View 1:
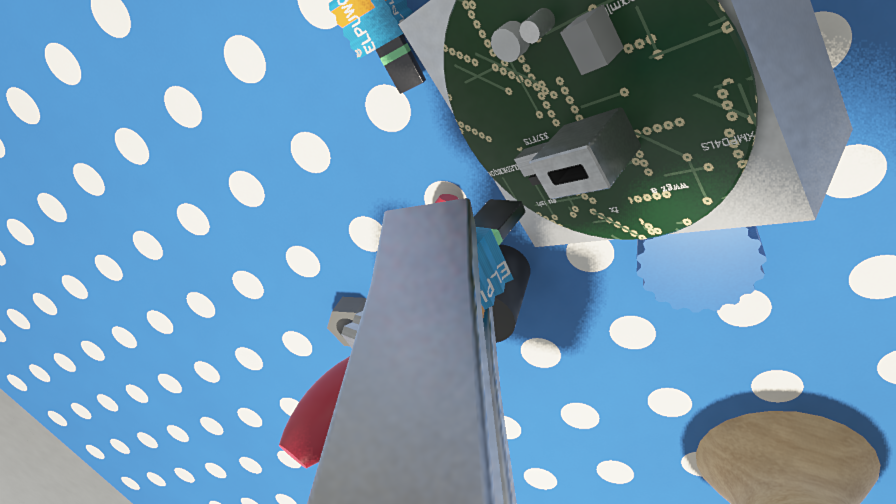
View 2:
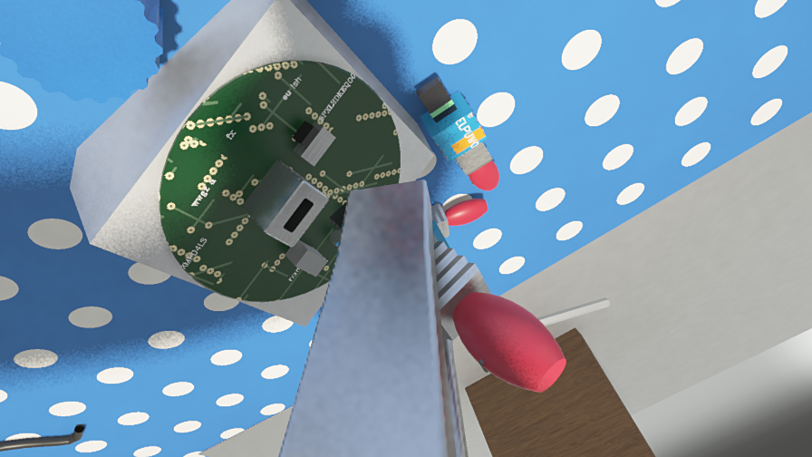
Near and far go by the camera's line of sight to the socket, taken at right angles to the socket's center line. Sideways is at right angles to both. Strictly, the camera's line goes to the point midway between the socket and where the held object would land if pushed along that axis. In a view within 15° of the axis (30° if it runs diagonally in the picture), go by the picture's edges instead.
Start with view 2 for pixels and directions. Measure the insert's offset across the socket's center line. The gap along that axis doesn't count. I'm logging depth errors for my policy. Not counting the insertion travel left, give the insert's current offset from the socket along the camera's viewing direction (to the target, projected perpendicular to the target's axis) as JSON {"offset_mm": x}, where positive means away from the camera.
{"offset_mm": 0.7}
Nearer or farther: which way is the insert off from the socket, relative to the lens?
Farther
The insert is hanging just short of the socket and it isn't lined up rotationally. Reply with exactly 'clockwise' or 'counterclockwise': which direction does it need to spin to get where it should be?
counterclockwise
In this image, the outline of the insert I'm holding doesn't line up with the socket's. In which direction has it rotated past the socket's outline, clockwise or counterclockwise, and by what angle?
Clockwise, 14°.
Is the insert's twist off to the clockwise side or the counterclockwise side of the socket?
clockwise
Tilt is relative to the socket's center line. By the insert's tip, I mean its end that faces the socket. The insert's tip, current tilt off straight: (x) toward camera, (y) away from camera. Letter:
y
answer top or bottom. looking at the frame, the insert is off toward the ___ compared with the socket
top
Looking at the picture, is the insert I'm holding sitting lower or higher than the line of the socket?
higher
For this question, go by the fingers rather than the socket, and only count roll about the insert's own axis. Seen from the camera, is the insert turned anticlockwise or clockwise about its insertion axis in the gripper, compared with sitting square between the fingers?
Anticlockwise
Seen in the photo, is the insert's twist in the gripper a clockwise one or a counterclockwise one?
It's a counterclockwise twist.
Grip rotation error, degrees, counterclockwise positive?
+13°
